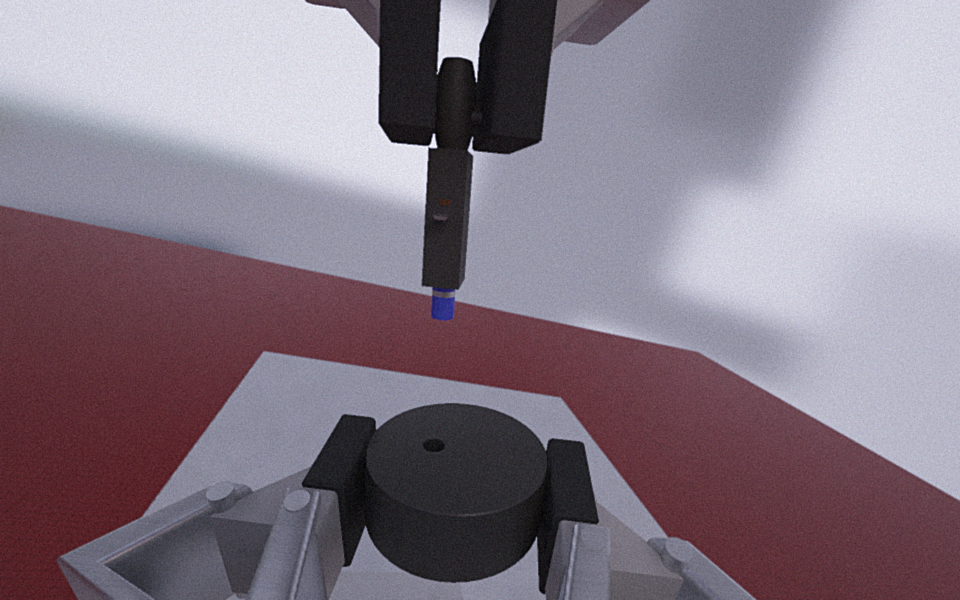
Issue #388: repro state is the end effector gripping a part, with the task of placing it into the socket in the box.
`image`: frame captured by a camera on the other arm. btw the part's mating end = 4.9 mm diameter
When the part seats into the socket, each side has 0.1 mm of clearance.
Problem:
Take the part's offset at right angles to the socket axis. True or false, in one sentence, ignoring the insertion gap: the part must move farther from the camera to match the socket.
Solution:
True, it must move farther from the camera.

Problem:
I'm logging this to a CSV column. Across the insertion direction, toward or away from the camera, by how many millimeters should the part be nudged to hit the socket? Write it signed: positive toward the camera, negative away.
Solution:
-2.2

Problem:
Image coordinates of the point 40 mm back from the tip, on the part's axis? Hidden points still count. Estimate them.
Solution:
(454, 114)

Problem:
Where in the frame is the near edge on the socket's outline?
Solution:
(433, 451)

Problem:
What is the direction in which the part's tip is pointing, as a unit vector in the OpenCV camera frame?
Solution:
[-0.08, 0.96, 0.25]

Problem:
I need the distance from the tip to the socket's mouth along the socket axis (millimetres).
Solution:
32.5 mm

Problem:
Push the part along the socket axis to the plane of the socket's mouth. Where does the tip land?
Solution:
(434, 450)

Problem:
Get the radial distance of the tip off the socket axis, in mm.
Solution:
2.2 mm
